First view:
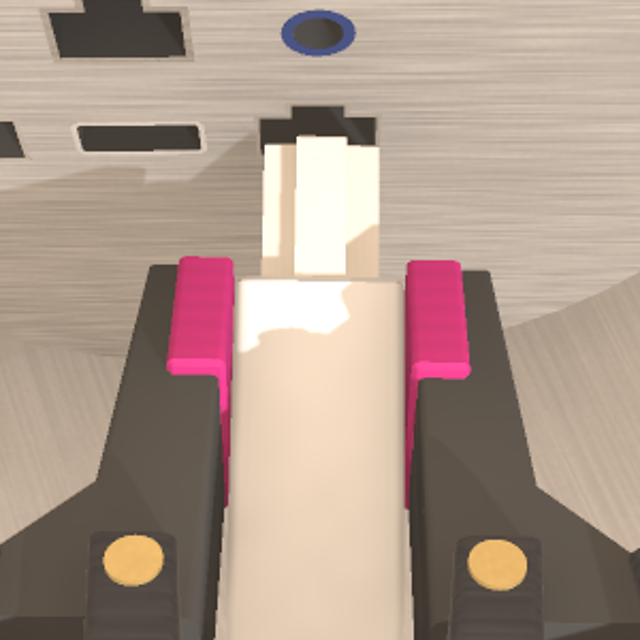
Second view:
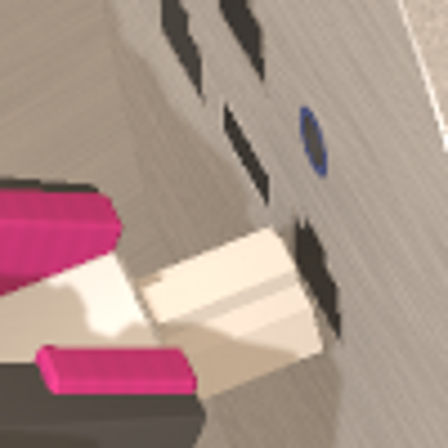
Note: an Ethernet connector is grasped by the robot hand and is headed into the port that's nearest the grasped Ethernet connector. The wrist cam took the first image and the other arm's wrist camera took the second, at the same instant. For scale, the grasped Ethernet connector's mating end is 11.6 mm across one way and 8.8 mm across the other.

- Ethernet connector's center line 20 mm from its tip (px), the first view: [319, 342]
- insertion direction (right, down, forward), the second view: [0.91, -0.32, 0.25]
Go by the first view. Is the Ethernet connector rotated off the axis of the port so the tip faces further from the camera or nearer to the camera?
nearer
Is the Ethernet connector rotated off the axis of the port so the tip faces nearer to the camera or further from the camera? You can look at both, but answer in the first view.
nearer
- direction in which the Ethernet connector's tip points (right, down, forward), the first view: [0.01, -0.97, 0.23]
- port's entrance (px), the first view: [317, 136]
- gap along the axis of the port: 0.0020 m
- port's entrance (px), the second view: [316, 274]
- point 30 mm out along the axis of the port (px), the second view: [27, 361]
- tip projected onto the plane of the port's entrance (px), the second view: [317, 281]
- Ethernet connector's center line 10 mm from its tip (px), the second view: [205, 325]
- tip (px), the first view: [321, 156]
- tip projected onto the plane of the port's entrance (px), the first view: [321, 139]
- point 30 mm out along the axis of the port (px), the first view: [323, 404]
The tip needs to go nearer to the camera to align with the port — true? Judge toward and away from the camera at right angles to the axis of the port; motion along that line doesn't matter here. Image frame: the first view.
yes
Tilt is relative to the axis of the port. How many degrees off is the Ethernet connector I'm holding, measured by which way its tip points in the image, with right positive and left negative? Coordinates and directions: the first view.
2°
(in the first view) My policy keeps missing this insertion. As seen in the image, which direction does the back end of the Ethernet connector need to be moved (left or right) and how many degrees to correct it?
Right, 2 degrees
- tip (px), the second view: [298, 287]
